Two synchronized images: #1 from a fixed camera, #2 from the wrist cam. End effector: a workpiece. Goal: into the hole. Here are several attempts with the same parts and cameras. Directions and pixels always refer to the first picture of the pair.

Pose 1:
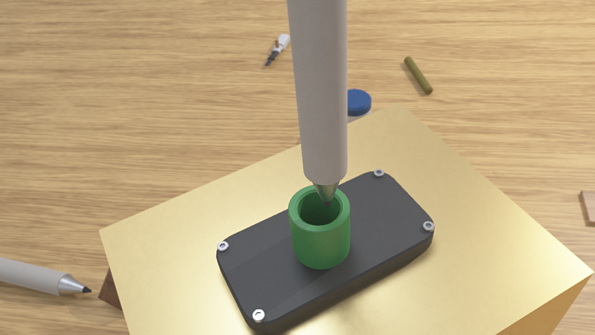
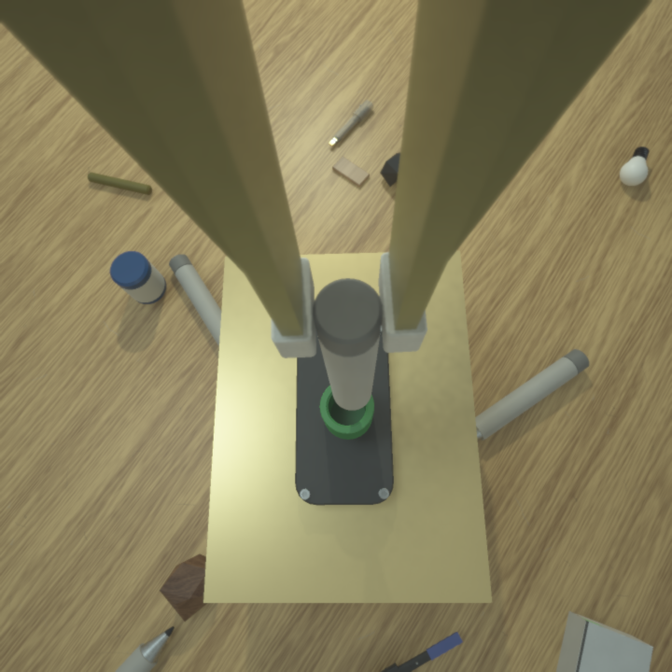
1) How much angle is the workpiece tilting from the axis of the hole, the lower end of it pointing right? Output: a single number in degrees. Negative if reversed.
0

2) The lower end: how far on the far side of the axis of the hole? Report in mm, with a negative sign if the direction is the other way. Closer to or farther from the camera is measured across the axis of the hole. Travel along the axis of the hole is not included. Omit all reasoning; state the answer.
-1

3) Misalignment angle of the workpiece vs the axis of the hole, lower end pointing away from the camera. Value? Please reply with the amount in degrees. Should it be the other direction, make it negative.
0
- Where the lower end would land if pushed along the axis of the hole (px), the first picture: (327, 208)
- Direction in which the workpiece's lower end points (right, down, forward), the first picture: [0.08, 0.69, 0.72]
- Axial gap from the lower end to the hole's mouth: 2 mm

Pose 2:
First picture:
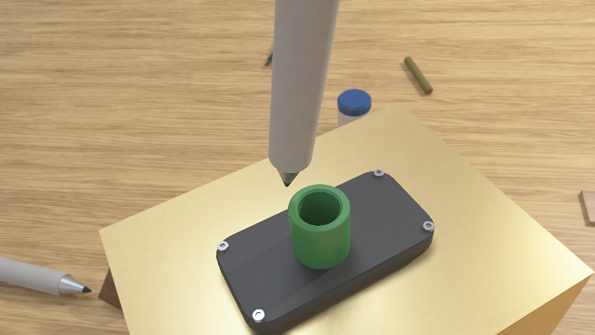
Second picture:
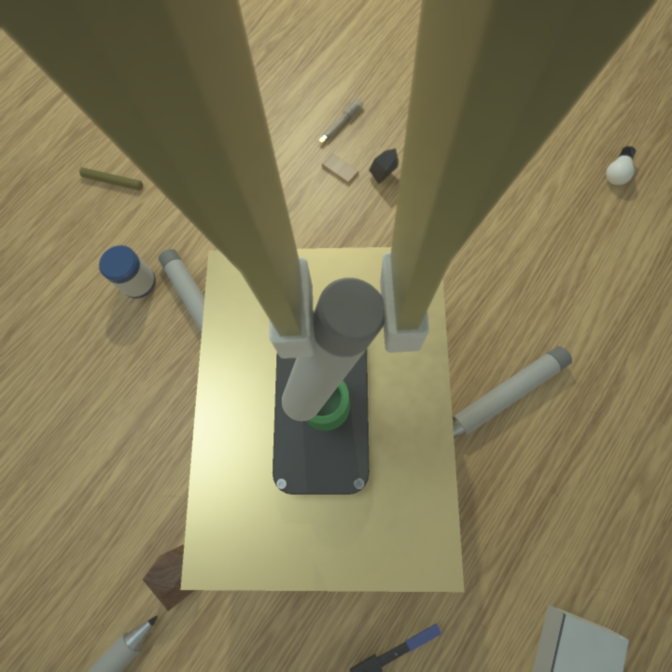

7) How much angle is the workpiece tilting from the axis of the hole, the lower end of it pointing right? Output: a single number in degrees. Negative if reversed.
-8

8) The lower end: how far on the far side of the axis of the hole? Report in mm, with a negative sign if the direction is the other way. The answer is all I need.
8

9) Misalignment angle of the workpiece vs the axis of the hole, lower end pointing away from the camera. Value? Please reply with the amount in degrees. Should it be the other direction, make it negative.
11
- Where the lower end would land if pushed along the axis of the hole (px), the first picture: (288, 196)
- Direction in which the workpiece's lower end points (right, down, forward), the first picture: [-0.08, 0.55, 0.83]
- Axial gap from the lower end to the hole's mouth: 7 mm

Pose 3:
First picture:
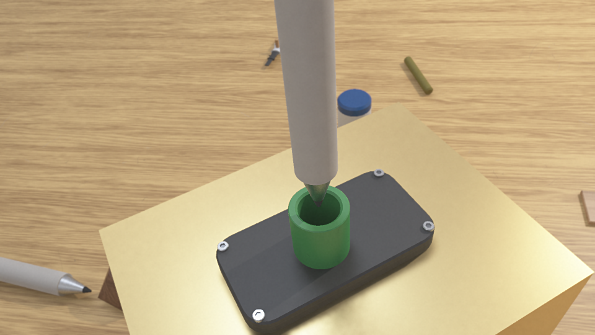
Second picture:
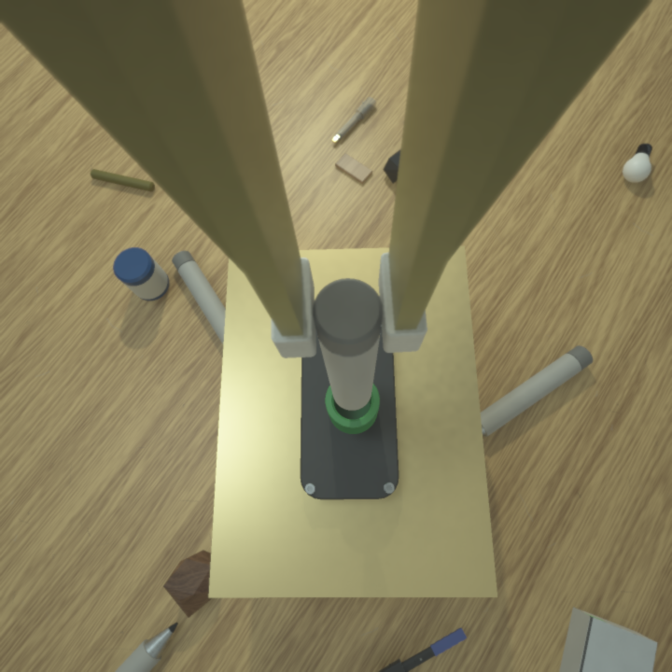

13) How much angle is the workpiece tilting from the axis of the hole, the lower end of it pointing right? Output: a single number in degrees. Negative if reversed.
0

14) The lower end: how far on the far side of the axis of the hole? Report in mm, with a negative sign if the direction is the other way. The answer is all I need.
0

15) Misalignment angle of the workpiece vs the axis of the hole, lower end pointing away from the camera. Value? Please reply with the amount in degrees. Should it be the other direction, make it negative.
0
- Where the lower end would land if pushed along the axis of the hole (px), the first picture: (318, 206)
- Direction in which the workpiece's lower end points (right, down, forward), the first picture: [0.08, 0.69, 0.72]
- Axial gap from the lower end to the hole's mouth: 1 mm
